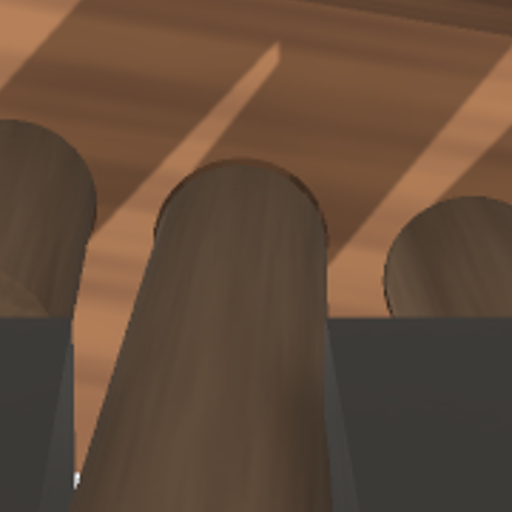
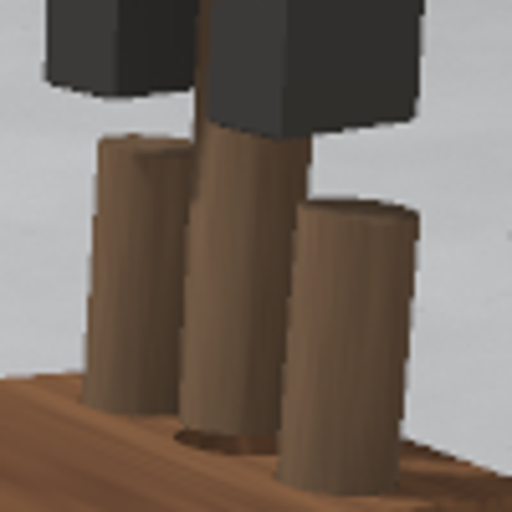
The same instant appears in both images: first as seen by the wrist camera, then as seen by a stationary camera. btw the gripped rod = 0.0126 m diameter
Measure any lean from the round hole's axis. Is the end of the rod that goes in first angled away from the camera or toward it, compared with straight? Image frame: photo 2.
toward

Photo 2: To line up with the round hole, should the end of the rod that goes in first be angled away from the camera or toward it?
away
